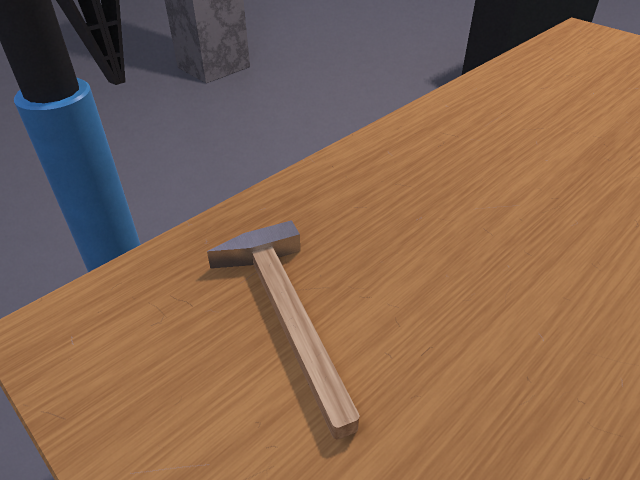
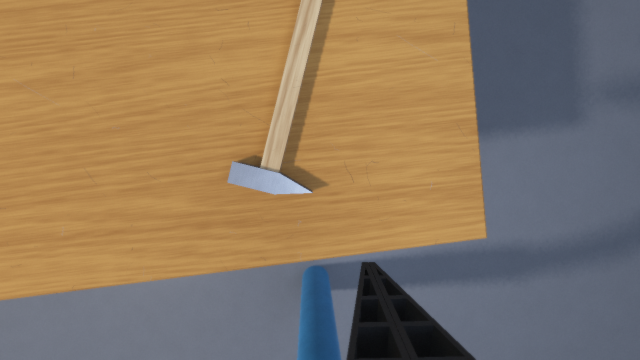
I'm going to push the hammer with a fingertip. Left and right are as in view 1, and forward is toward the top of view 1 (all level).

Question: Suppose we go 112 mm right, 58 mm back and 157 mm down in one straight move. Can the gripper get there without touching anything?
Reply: No
